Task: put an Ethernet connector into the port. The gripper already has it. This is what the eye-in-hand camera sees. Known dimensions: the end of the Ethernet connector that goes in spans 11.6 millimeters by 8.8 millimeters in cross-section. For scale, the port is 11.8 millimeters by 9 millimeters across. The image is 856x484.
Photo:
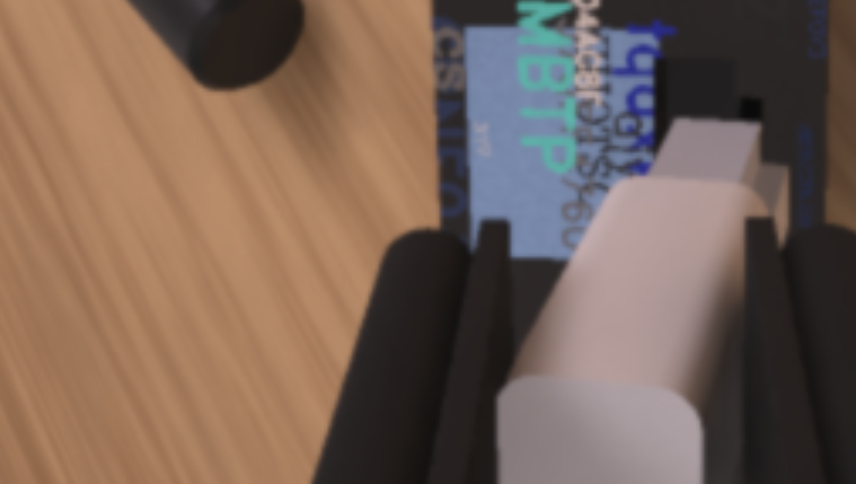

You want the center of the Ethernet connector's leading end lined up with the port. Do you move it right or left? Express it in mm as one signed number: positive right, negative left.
-2.6

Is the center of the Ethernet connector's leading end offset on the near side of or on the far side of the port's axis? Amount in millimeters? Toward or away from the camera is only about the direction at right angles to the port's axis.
2.1 mm to the far side

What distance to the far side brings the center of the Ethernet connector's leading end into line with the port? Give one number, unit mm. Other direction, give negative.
-2.1

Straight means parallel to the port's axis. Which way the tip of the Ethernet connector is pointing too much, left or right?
It points too much to the right.
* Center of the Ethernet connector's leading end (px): [718, 190]
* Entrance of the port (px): [694, 125]
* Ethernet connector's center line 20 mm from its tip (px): [674, 301]
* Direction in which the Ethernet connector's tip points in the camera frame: [0.20, -0.20, 0.96]
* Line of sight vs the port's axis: 21 deg
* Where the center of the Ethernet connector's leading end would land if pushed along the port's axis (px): [722, 154]
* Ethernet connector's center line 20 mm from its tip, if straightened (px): [704, 309]
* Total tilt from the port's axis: 6 deg
